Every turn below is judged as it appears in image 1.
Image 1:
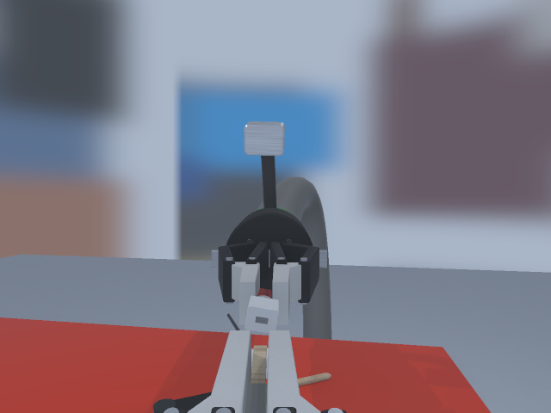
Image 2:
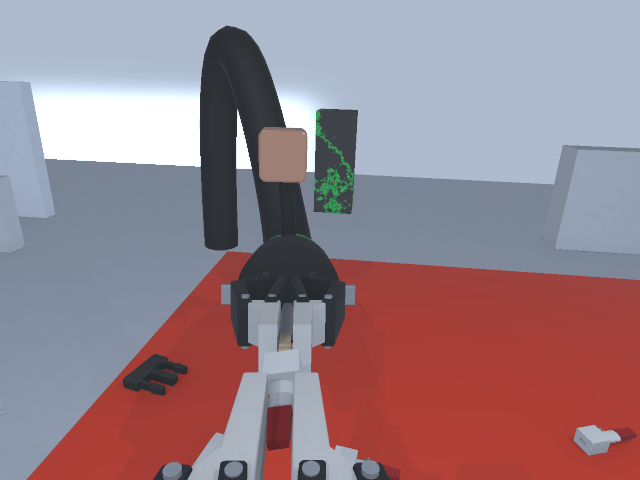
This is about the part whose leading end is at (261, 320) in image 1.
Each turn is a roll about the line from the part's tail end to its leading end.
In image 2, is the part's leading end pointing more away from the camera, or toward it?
away
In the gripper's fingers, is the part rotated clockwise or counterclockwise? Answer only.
clockwise
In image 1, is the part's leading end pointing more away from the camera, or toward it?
toward
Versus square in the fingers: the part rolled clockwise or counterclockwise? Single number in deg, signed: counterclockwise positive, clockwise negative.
-9
